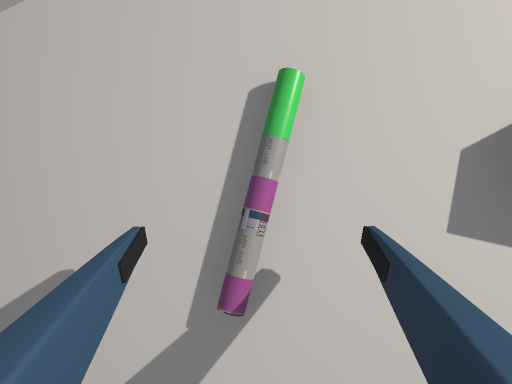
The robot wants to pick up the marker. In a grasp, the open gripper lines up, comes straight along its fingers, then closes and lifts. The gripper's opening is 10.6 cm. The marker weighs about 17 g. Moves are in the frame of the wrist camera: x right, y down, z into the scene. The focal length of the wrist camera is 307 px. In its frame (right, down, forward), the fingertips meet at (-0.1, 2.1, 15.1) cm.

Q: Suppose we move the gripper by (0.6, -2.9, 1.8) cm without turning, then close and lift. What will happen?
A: It slips out of the fingers as they lift.

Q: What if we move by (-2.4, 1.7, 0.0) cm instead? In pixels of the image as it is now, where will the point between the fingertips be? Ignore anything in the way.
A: (206, 268)

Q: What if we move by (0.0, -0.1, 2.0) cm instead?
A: (254, 227)
